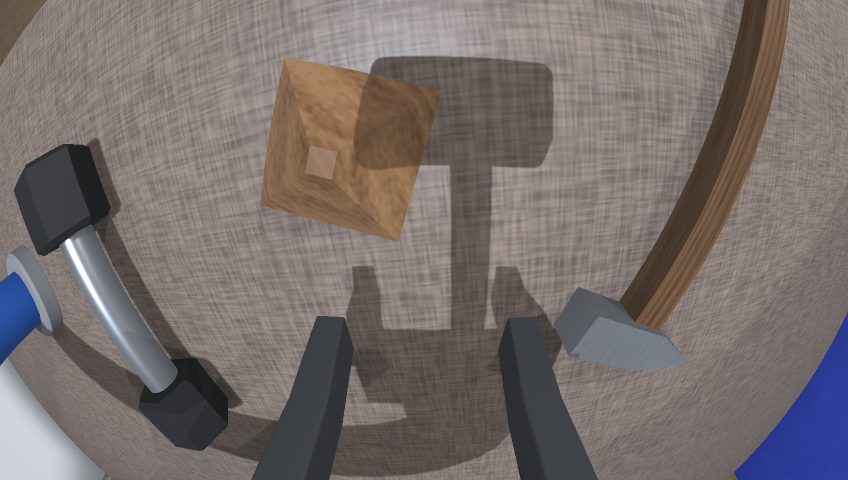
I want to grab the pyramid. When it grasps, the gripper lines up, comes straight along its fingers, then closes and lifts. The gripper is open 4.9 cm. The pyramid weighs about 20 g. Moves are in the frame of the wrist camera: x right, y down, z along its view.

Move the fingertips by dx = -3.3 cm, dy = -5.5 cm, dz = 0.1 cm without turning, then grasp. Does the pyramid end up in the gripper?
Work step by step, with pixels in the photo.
Open fingertips: (258, 169) and (399, 163)
Their height above the table: 1.6 cm
Way in: clear.
The fingers overlap it by 0.8 cm from their tips.
They meet a corner or a slope.
That's too steep for friction to hold.
Answer: No.

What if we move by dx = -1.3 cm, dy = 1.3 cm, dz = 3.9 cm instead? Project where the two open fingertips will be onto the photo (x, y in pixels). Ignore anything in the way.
(341, 335) and (451, 338)

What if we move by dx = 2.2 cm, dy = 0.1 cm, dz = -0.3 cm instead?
(418, 343) and (568, 337)

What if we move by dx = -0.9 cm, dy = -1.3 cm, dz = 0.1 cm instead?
(322, 293) and (475, 295)
